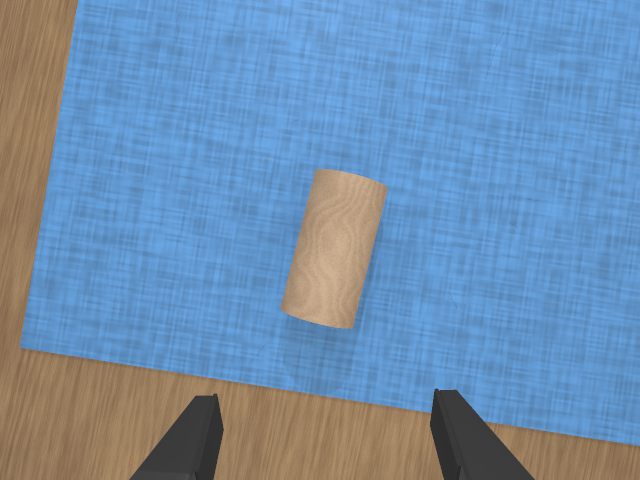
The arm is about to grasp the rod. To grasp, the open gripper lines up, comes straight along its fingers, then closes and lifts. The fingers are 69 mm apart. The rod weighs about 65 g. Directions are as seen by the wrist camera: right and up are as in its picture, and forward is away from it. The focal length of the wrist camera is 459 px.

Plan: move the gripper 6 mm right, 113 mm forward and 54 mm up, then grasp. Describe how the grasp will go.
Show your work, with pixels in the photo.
Open fingertips: (273, 243) and (394, 240)
Their height above the table: 15 mm
Way in: clear.
The fingers overlap it by 36 mm from their tips.
Width at the pads: 48 mm
Once gripped, the pads press on it about 10° from head-on.
Weight: about 65 g
Center of mass: (334, 248)
The pads can hold that.
Answer: It's held firmly, and lifts cleanly.

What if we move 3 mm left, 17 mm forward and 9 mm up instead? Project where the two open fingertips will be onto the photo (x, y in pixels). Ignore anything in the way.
(223, 368) and (412, 363)

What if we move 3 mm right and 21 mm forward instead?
(241, 391) and (427, 386)

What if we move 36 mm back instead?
(189, 465) and (466, 459)

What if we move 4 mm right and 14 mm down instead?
(231, 453) and (442, 449)
